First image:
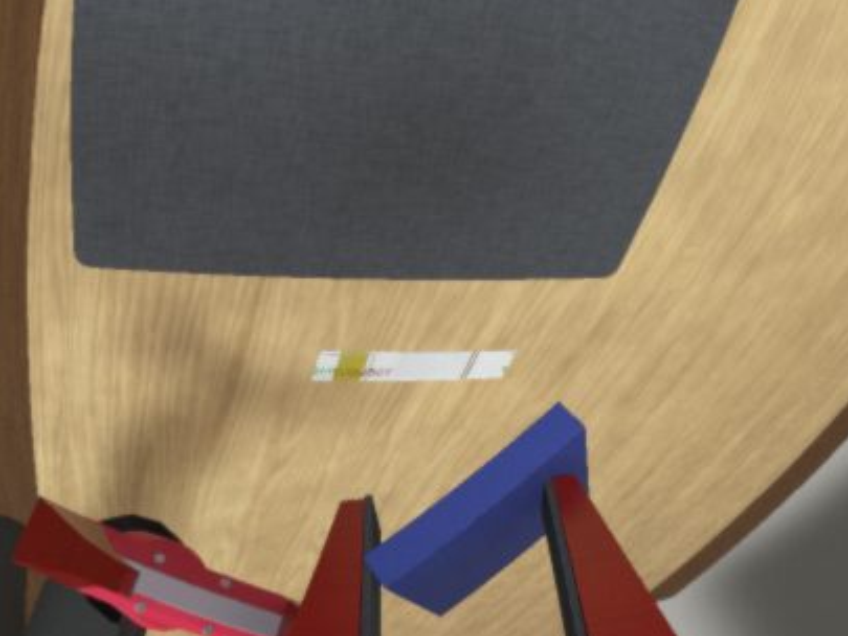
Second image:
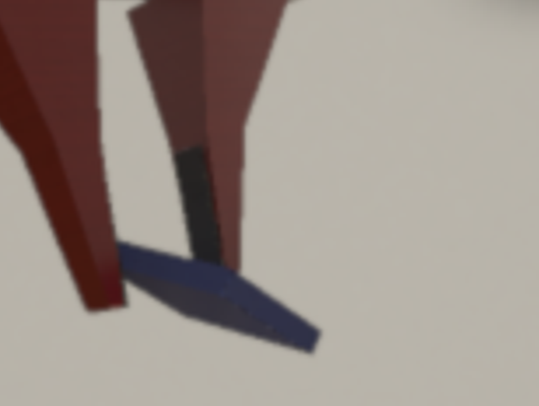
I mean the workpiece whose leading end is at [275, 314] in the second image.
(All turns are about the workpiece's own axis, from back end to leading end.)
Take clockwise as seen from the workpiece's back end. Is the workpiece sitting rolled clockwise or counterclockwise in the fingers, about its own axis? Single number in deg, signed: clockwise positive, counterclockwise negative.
-32
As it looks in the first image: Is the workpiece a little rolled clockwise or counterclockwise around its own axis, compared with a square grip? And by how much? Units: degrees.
counterclockwise, 32°
